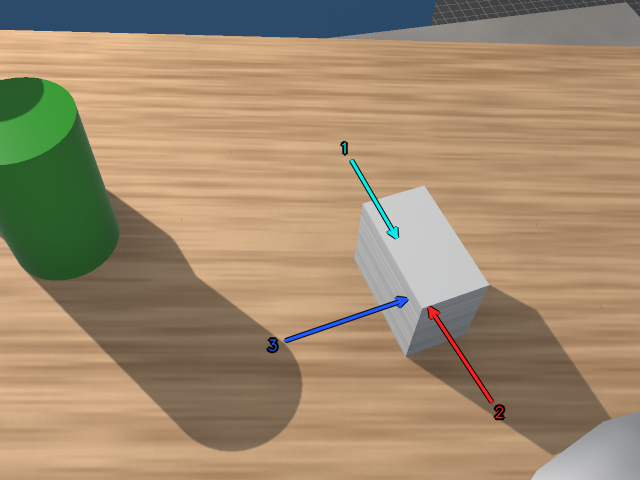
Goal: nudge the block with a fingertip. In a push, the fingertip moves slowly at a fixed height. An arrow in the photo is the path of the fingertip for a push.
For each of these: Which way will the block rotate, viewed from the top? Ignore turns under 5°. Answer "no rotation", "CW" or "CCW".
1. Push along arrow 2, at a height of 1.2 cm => no rotation
